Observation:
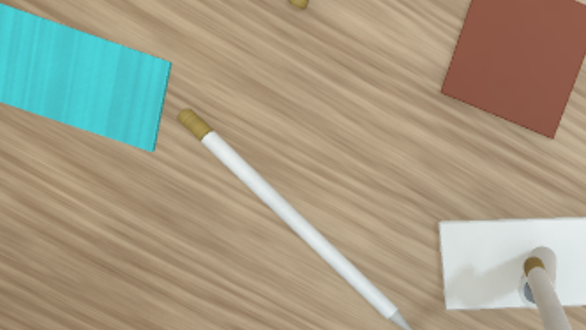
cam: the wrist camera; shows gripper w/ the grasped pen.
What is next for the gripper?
Swing the grasped pen's rear end 9° left and 7° toward the top of the picture, pivoting on its leading end. Shift the grasped pen 1.0 mm right and 9.5 mm toward the bottom of the picture. Then push it straight in.
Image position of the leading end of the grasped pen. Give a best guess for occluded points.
[532, 265]
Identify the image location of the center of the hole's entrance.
[536, 290]
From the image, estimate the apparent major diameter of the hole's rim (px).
26 px
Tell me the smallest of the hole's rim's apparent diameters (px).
25 px
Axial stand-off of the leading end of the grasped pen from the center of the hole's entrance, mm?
Hard to tell from nearly end-on: about 0 to 9 mm. A look from the side would settle it.
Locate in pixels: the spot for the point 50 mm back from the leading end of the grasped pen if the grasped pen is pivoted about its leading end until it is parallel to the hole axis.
[524, 297]
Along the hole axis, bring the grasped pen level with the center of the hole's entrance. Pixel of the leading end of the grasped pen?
[533, 265]
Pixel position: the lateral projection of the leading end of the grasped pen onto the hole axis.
[536, 291]
